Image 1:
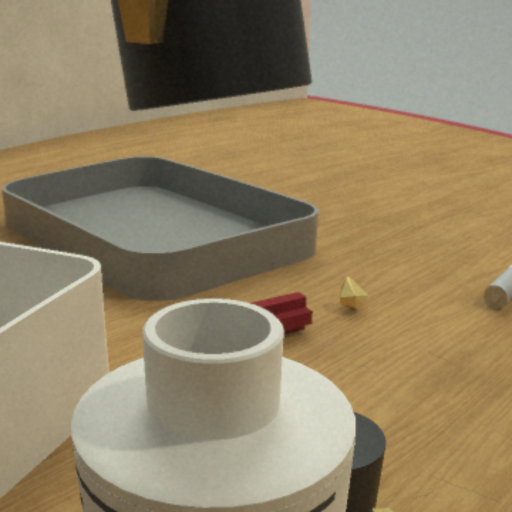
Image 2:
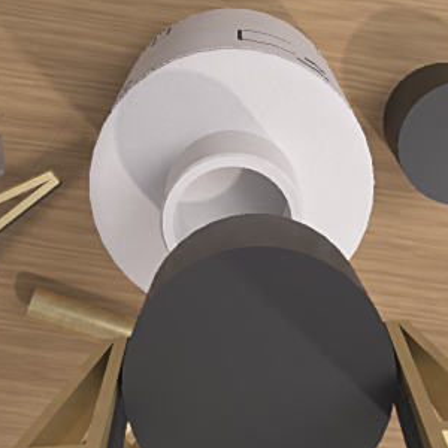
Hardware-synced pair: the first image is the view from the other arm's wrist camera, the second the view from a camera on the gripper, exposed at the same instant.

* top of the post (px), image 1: [213, 326]
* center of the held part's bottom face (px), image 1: [220, 95]
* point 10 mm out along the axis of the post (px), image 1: [212, 282]
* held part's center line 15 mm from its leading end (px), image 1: [208, 19]
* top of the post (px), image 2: [232, 223]
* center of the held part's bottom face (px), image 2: [255, 324]
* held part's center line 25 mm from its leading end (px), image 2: [259, 376]
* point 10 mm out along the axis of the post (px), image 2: [232, 241]
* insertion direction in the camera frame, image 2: [-0.04, -0.27, 0.96]
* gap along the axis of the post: 47.4 mm
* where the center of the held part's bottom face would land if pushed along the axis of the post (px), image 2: [249, 219]
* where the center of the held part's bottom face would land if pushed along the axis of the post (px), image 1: [219, 319]
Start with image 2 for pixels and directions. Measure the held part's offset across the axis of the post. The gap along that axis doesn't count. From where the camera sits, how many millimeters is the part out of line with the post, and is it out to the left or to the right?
3.5 mm, to the right
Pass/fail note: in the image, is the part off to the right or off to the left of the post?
Off to the right
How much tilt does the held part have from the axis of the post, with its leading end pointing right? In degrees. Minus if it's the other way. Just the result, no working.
0
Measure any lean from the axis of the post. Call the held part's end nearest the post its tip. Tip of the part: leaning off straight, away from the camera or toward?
Away
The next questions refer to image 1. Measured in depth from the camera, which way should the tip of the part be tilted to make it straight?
Away from the camera
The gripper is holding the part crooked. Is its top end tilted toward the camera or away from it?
away
